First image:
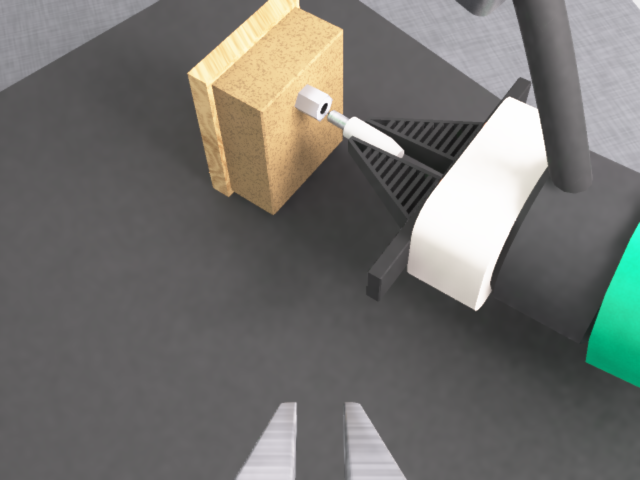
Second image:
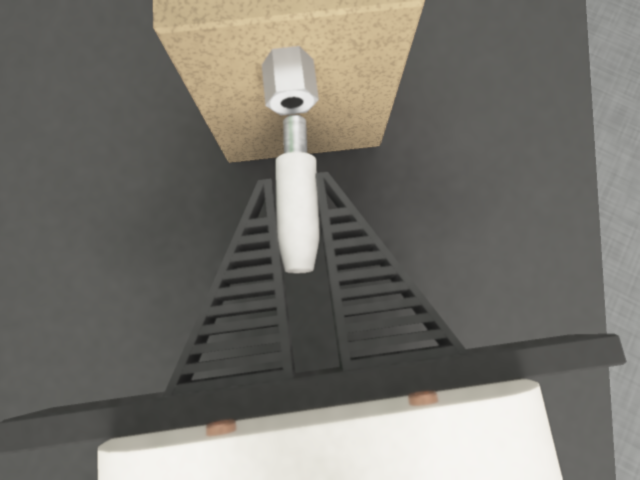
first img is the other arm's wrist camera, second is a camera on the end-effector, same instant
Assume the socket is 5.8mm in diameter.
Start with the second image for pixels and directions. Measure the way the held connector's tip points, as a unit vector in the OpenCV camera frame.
[-0.04, -0.97, 0.25]
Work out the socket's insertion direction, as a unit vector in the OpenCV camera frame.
[-0.11, -0.97, 0.23]
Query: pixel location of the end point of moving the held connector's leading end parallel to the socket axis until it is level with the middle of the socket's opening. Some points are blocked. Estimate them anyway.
(293, 107)
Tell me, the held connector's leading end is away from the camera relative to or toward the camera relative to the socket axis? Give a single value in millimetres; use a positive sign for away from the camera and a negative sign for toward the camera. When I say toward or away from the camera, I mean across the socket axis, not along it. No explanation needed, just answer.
2.3
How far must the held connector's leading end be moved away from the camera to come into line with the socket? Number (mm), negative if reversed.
-2.3
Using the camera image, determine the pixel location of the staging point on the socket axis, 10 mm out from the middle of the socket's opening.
(296, 141)
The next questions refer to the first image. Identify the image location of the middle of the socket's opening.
(324, 108)
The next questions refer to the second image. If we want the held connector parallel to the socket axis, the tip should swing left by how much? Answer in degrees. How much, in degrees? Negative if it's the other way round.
4.1
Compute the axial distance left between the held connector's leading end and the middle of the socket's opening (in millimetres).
3.0
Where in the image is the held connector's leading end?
(294, 118)
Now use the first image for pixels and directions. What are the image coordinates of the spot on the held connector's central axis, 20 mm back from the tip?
(366, 137)
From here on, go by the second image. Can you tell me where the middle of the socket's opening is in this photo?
(292, 102)
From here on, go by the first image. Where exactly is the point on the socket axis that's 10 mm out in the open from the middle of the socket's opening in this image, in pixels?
(343, 118)
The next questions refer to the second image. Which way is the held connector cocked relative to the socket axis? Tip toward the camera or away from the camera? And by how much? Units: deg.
1.2° away
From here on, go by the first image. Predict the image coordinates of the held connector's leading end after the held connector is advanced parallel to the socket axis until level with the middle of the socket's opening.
(324, 111)
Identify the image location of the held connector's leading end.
(330, 115)
